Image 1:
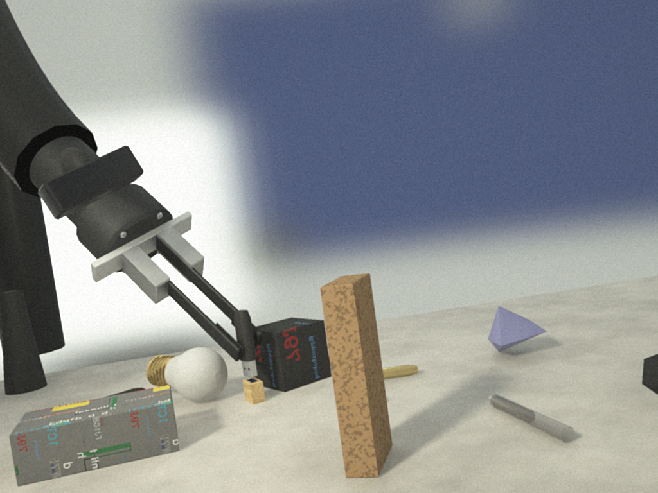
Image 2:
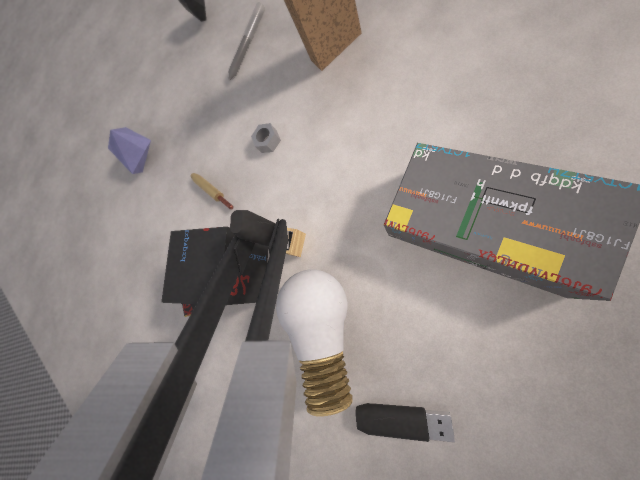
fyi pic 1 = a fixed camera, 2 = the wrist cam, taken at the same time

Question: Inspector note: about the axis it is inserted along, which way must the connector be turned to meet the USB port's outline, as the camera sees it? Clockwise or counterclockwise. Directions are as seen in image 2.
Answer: clockwise
